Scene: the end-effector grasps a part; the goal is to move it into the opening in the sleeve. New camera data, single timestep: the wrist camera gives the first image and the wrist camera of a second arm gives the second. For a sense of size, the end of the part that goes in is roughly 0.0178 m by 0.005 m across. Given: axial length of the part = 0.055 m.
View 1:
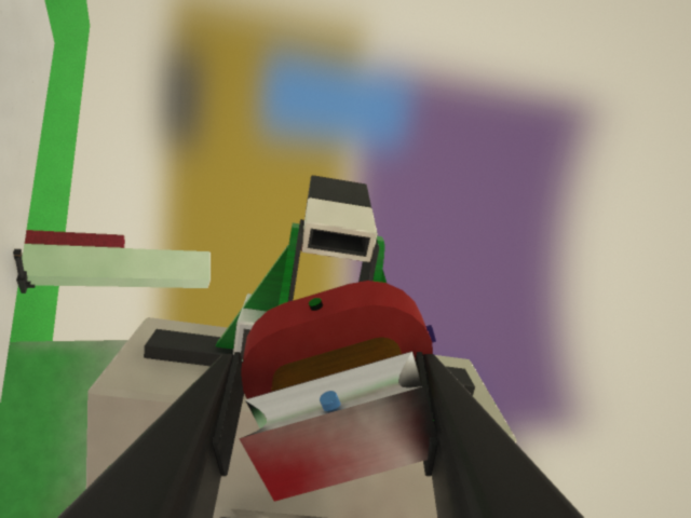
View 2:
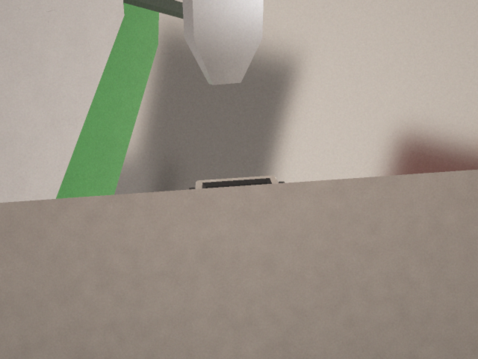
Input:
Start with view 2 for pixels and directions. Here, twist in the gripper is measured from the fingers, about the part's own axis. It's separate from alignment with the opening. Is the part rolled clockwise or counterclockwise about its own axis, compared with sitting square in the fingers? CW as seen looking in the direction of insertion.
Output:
Counterclockwise
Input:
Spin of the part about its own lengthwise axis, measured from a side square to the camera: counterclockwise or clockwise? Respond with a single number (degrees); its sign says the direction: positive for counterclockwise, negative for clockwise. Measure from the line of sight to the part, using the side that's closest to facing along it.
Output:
30
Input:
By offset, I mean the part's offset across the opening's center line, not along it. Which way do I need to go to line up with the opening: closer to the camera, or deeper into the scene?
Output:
Deeper into the scene.
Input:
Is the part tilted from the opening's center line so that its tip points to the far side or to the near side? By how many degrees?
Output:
1° to the near side
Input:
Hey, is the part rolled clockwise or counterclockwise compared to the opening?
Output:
Counterclockwise
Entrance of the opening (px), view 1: [338, 242]
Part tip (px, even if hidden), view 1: [330, 295]
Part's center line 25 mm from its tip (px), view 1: [335, 349]
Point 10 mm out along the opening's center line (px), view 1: [339, 256]
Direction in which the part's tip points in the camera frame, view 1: [-0.07, -0.44, 0.90]
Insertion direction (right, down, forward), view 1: [-0.03, -0.45, 0.89]
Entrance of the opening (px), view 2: [237, 185]
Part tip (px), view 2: [225, 83]
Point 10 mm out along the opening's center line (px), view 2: [235, 153]
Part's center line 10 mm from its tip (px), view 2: [224, 38]
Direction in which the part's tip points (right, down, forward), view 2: [-0.01, 0.92, 0.40]
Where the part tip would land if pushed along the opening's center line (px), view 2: [230, 191]
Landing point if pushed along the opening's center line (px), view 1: [330, 250]
